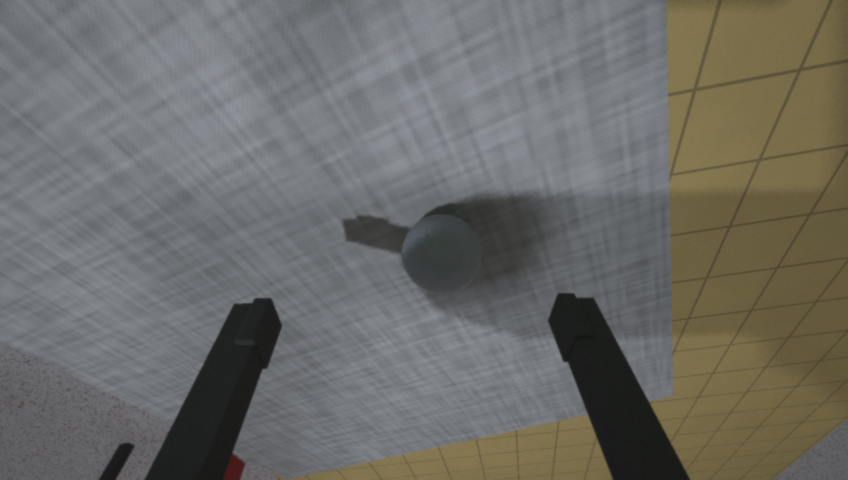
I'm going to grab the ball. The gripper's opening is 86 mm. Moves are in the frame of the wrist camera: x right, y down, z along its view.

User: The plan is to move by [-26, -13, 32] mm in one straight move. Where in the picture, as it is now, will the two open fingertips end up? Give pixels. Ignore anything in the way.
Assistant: [246, 262] and [459, 258]

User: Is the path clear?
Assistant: No.
